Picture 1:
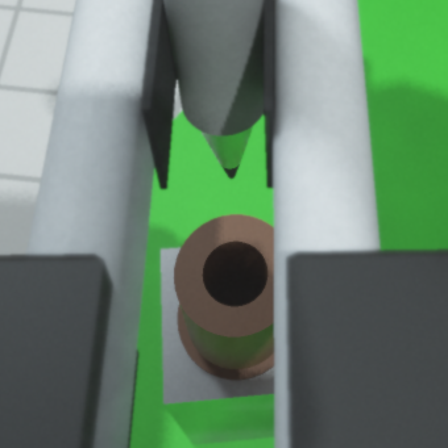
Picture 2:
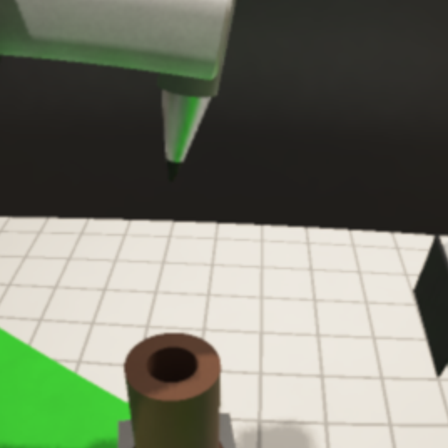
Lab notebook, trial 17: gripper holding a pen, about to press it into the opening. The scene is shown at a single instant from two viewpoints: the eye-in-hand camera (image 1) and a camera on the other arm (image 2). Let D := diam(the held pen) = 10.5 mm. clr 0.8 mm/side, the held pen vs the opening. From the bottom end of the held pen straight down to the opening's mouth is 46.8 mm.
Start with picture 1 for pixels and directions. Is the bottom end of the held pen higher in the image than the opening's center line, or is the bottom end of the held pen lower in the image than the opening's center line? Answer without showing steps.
Higher
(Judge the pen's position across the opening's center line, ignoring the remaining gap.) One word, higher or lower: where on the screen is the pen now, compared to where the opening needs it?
higher
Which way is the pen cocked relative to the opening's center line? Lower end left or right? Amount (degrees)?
2° right
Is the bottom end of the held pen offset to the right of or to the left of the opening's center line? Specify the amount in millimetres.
0.0 mm
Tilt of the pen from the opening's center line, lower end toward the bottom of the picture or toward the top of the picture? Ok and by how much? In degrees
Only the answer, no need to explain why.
10° down
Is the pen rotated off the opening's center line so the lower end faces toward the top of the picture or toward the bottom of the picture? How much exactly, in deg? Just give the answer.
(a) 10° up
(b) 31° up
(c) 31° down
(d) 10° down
d
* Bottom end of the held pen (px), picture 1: (231, 175)
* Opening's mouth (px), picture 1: (235, 273)
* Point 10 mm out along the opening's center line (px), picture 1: (234, 258)
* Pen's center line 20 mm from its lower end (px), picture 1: (223, 89)
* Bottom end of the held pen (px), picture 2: (171, 180)
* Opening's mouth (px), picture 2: (172, 364)
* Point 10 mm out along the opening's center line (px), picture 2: (170, 332)
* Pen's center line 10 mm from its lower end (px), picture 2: (179, 129)
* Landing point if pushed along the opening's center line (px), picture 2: (178, 364)
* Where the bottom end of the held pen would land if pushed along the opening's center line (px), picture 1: (235, 265)
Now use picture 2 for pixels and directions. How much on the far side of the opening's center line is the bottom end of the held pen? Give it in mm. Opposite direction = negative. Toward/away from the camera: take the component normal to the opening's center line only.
-0.1
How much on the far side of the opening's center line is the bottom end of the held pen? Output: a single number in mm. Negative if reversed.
-0.1
